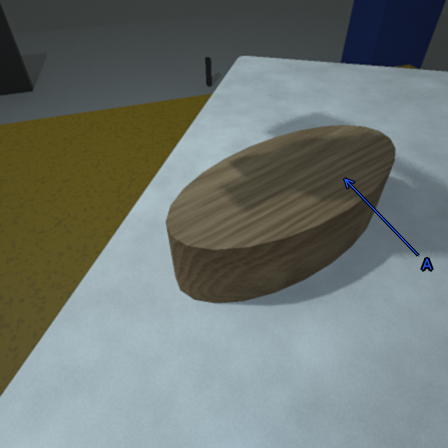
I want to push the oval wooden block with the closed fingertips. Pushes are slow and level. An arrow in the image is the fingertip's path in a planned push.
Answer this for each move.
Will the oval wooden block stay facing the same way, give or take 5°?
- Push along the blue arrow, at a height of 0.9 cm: No
